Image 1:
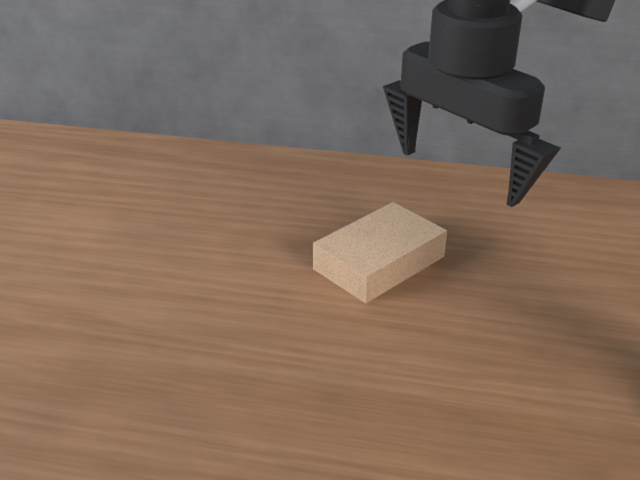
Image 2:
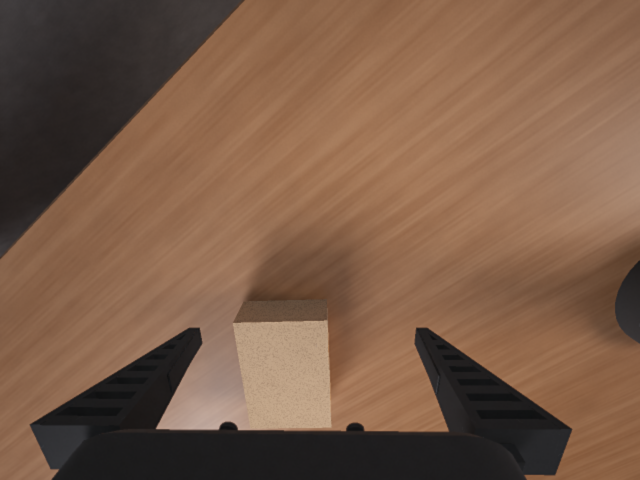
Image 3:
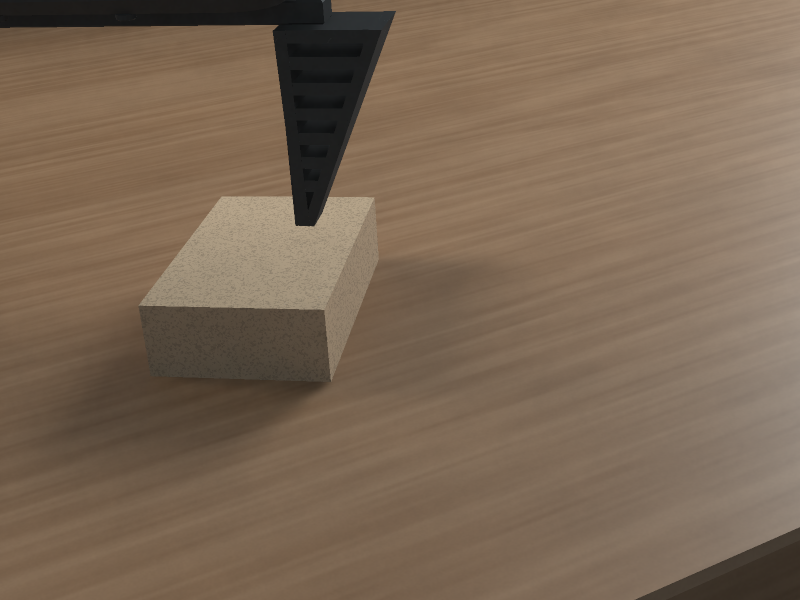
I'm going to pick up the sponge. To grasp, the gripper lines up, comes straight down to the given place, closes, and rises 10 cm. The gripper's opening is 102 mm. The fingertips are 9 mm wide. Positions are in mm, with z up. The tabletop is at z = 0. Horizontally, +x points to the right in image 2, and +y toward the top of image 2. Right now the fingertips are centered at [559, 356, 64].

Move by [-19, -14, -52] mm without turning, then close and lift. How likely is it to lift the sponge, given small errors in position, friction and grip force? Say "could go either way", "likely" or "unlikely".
could go either way
